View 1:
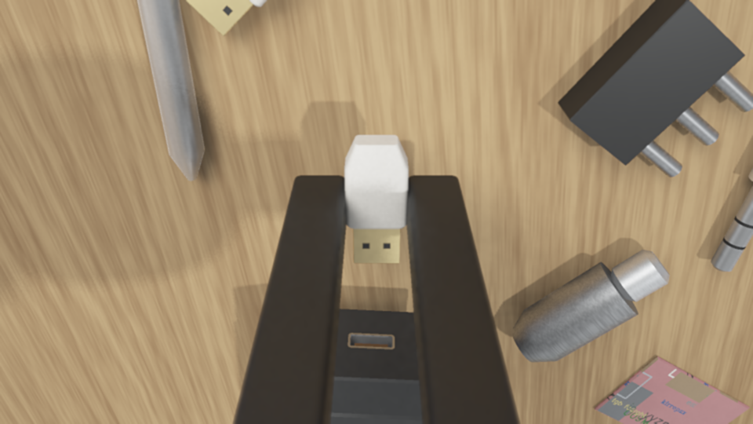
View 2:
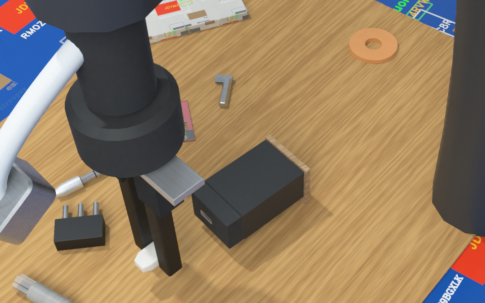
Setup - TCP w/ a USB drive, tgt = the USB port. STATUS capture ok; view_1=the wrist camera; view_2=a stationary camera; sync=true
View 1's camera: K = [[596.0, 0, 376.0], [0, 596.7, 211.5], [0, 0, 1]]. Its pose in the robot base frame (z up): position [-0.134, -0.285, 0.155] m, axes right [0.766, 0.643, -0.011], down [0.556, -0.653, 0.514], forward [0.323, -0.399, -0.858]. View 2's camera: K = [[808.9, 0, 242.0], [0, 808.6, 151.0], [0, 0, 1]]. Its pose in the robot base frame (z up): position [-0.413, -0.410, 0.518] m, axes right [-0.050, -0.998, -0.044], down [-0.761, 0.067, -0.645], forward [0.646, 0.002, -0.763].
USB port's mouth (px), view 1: [371, 341]
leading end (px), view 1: [376, 258]
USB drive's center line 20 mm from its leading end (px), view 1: [376, 192]
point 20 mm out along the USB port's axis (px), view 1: [374, 286]
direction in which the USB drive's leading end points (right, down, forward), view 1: [0.00, 0.86, 0.52]
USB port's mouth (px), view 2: [206, 217]
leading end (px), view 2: [175, 238]
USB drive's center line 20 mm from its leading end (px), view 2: [154, 254]
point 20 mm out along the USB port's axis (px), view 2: [185, 231]
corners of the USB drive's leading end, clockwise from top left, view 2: [169, 232], [180, 241], [180, 245], [170, 235]
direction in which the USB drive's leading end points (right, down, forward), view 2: [0.73, -0.54, 0.42]
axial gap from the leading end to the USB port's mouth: 29.0 mm
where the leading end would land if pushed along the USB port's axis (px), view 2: [206, 217]
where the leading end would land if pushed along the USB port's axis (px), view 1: [371, 341]
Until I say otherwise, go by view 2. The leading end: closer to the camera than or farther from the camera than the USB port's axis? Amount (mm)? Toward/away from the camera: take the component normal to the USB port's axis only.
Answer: 0.0 mm
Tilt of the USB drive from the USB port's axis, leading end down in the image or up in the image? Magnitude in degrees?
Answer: 2 deg up
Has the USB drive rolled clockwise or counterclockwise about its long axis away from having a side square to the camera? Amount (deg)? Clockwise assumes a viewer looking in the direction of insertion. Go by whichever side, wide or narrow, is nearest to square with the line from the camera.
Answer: Unclear from this view: probably between 6 deg counterclockwise and 35 deg counterclockwise. I'd look again from closer, or from another side.
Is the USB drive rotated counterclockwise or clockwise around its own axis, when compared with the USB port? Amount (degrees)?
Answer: 1 deg counterclockwise
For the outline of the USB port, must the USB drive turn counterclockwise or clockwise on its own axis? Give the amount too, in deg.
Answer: 1 deg clockwise
